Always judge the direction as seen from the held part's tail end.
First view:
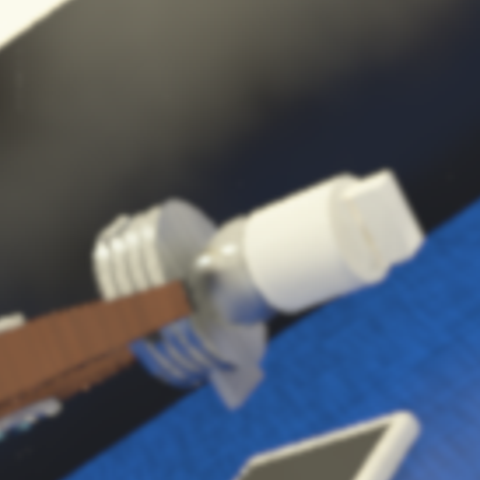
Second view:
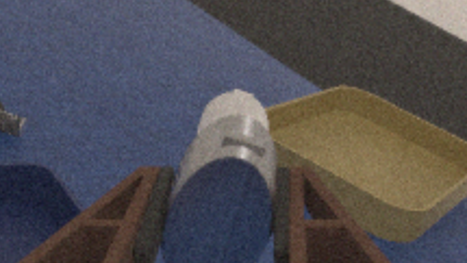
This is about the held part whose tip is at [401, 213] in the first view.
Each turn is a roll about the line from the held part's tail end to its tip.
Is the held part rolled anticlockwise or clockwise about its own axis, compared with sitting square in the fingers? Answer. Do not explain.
Clockwise
